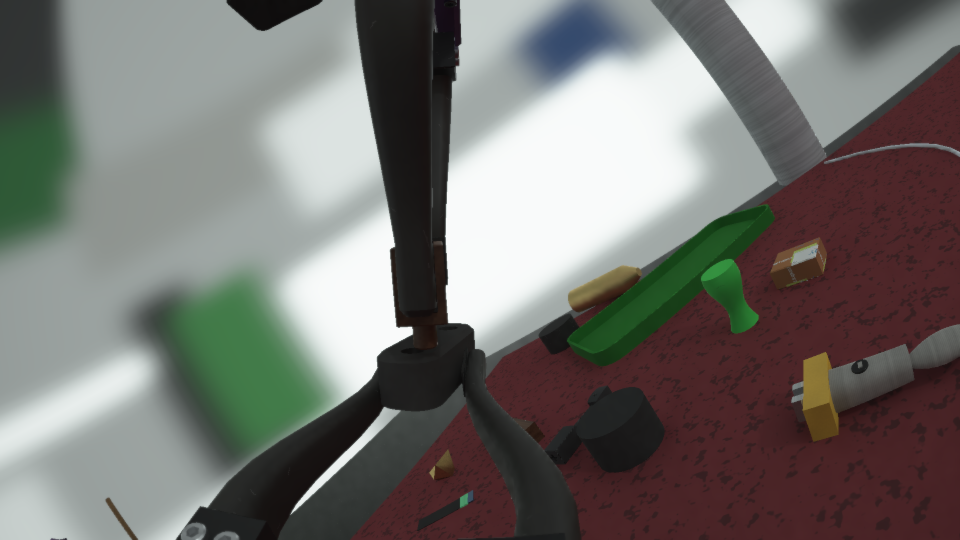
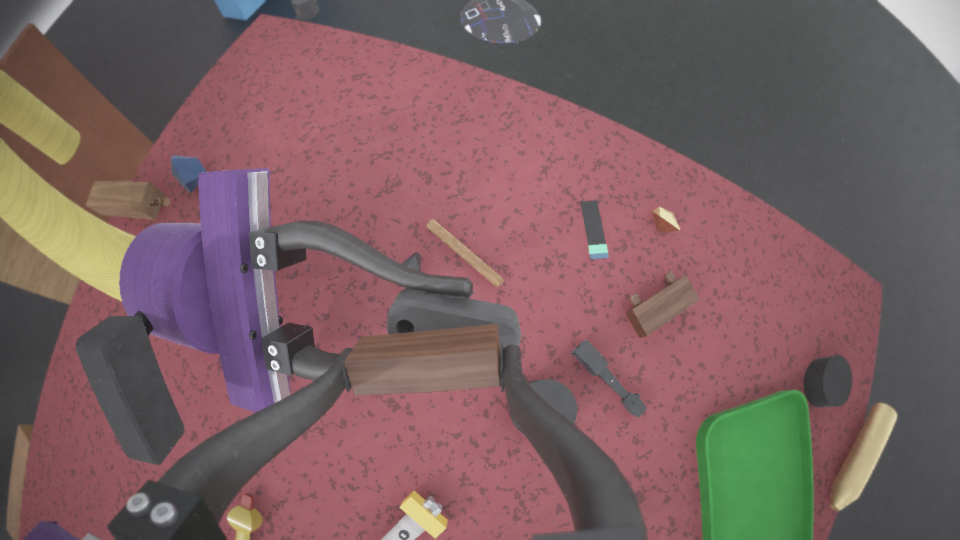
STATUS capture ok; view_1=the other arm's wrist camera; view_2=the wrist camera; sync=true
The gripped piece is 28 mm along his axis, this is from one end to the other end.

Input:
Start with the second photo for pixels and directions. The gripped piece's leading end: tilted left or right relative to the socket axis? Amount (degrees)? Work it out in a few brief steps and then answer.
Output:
Leading end at [433, 338]
20 mm back along its center line: [424, 363]
If it were straight, that would be at [427, 363]
The difference has a component of 2.3 px left
At about 2.99 px/mm, that's 2.3 / 2.99 = 0.8 mm
Its tail end leans asin(0.8 / 20) = 2° that way, so its leading end points right
Final answer: Right, 2 degrees
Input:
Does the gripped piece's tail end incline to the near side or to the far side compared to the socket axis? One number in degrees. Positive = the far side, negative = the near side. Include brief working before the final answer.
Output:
If it were straight, the gripped piece would be seen about 26° from end-on
It's seen about 27° from end-on
Its tail end leans 27 - 26 = 1° to the far side, so its leading end points to the near side
Final answer: 1
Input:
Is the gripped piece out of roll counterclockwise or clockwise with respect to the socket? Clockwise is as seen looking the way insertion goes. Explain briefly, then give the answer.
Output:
Across its leading end, its midline runs from [384, 342] to [485, 333]
Matched to the socket, that would run from [383, 326] to [484, 348]
So it's rolled about 19° counterclockwise
Final answer: Counterclockwise
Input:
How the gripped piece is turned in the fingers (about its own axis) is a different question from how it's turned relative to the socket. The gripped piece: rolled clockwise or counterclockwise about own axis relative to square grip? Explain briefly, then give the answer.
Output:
Across its leading end, its midline runs from [384, 342] to [485, 333]
Square in the fingers, that would run from [383, 339] to [485, 336]
So it's rolled about 4° counterclockwise
Final answer: Counterclockwise
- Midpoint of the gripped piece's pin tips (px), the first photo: [427, 333]
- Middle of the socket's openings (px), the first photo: [432, 338]
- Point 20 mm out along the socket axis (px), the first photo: [428, 277]
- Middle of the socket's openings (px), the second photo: [446, 336]
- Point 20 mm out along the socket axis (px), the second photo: [442, 361]
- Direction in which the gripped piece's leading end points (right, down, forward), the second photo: [0.05, -0.27, 0.96]
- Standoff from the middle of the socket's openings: 2.8 mm
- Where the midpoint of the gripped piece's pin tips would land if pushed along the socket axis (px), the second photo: [434, 335]
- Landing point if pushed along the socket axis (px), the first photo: [428, 341]
